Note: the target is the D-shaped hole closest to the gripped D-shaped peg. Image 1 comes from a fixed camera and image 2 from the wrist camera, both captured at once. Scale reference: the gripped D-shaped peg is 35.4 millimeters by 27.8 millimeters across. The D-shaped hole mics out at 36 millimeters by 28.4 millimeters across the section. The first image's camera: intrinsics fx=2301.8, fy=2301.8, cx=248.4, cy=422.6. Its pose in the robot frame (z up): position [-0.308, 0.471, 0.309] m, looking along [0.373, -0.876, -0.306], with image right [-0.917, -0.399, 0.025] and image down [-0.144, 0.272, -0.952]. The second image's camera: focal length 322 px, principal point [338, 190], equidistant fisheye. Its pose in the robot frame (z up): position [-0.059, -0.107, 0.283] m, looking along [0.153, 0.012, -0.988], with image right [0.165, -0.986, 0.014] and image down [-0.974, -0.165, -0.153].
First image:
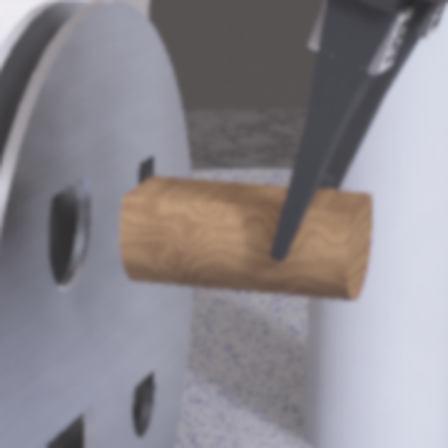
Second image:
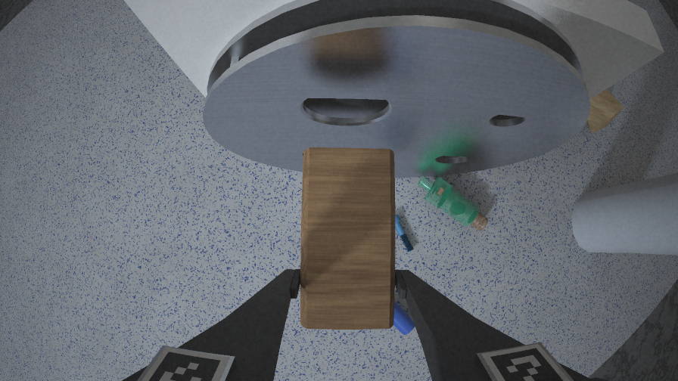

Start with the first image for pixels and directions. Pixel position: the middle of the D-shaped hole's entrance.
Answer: [70, 224]
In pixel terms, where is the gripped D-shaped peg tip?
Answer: [138, 220]
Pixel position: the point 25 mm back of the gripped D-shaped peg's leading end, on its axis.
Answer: [223, 227]
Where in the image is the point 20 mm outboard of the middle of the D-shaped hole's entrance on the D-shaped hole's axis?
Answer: [136, 230]
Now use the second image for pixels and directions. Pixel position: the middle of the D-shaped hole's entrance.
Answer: [346, 110]
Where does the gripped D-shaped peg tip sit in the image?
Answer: [348, 155]
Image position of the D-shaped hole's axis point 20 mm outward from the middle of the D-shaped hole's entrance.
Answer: [345, 156]
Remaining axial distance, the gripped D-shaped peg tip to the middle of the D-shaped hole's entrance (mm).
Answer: 20.3 mm
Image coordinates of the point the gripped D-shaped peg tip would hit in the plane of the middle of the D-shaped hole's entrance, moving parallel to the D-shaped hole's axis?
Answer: [348, 107]
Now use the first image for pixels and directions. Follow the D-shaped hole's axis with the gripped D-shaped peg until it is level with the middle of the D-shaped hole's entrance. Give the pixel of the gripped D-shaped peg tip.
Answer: [71, 214]
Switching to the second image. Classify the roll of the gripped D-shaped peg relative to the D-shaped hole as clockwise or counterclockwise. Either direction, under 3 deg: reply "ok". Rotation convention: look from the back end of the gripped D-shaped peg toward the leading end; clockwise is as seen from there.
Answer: ok
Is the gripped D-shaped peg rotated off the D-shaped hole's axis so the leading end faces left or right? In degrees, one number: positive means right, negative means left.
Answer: 0
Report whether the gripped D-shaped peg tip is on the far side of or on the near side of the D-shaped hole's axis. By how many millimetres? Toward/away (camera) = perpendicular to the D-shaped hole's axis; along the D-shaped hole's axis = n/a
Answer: 2.8 mm to the near side
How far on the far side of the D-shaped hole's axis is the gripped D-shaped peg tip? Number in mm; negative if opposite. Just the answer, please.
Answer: -2.8
